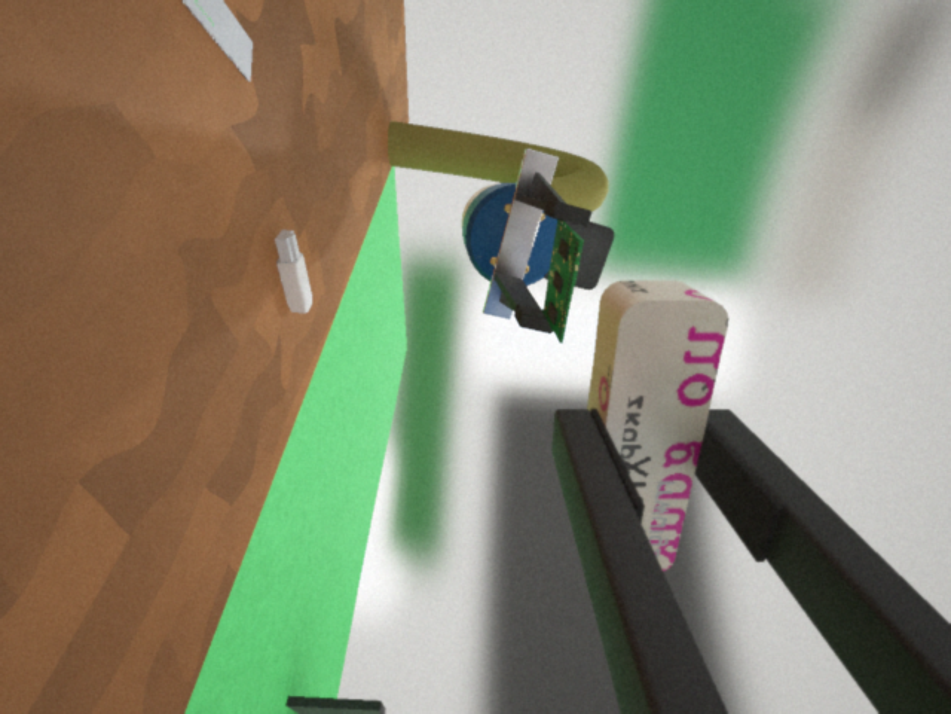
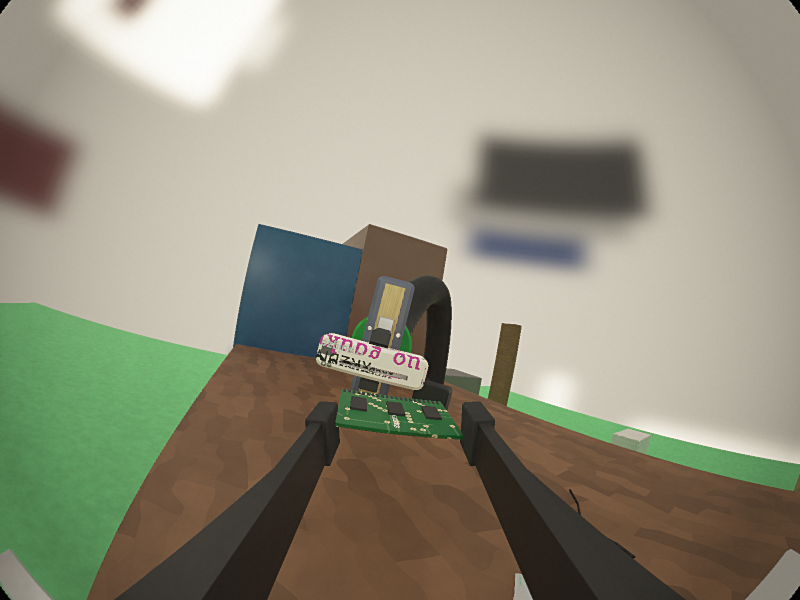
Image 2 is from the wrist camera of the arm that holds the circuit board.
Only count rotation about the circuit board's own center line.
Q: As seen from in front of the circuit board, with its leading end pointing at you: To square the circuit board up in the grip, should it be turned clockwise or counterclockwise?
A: Clockwise

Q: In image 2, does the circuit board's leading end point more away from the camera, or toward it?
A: Away

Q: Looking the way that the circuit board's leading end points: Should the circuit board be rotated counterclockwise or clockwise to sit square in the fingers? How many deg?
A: 10 deg counterclockwise
